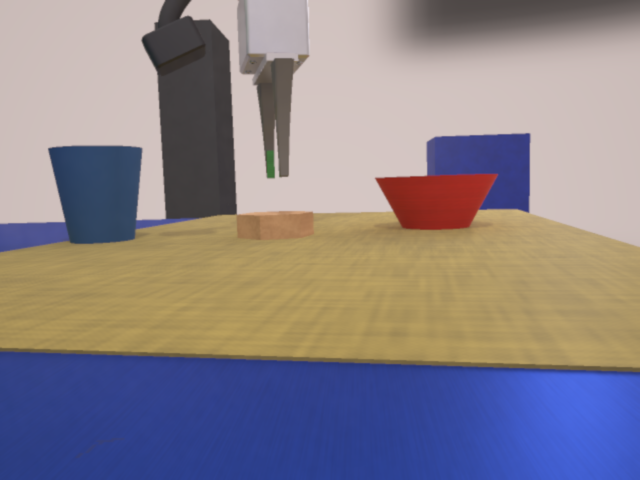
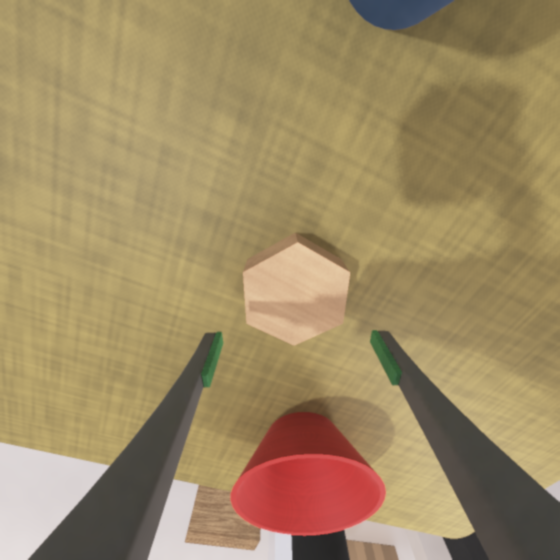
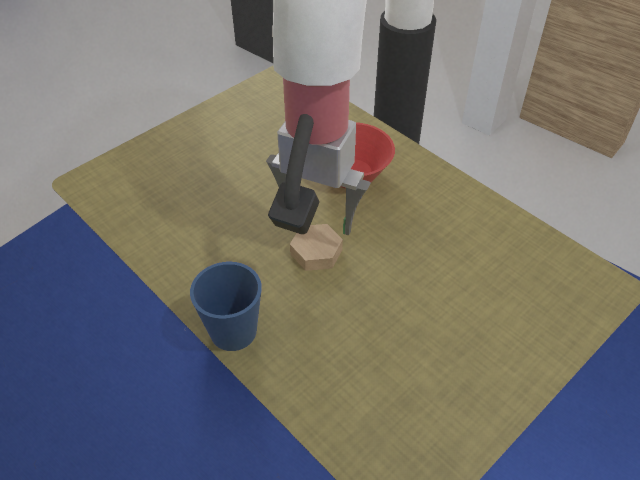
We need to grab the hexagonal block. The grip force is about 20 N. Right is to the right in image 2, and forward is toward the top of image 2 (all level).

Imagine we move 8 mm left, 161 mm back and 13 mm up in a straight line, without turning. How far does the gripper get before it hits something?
All the way
